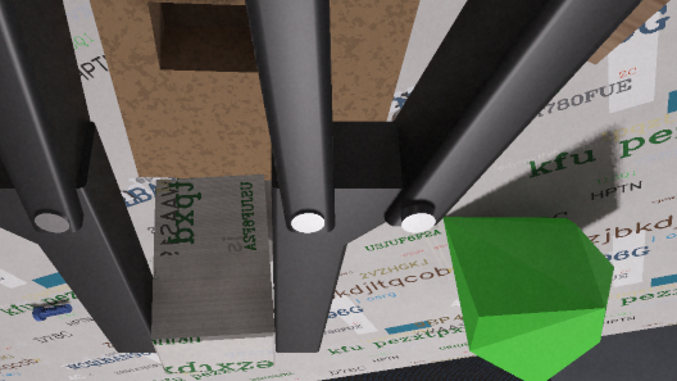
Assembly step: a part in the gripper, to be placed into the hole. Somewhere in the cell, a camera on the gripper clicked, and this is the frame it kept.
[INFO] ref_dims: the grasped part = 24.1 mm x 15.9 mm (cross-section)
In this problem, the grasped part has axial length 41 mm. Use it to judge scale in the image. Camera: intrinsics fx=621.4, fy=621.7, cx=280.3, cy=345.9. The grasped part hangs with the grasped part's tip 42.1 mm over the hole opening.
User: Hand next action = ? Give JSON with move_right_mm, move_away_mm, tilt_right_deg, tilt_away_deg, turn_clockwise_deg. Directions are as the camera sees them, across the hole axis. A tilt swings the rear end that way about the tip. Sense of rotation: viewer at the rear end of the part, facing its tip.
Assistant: {"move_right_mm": -2.5, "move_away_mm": -6.6, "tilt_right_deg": -3, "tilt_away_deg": 5, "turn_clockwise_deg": 2}

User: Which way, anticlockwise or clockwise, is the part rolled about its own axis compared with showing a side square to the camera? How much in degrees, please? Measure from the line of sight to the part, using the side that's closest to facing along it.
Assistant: anticlockwise, 5 degrees
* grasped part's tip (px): (213, 198)
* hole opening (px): (211, 39)
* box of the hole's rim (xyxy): [147, 2, 269, 73]
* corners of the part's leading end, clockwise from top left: (158, 179), (261, 174), (263, 215), (169, 220)
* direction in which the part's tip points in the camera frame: [-0.07, -0.90, 0.44]
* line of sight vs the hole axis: 42 degrees
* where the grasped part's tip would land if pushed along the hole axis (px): (220, 61)
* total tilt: 6 degrees
